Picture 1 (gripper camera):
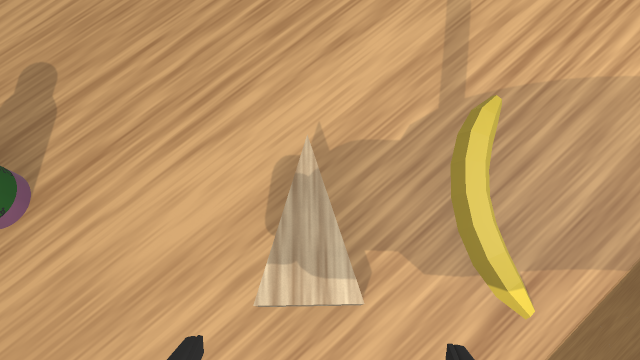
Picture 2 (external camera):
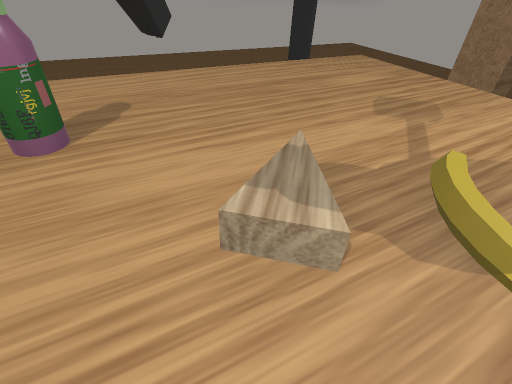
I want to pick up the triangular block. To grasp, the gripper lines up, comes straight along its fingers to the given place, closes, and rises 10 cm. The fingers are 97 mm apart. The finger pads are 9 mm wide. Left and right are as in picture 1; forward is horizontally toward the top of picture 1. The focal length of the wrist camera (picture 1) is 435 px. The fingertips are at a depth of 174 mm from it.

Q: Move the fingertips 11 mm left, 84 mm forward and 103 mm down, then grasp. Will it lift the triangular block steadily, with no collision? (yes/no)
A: yes
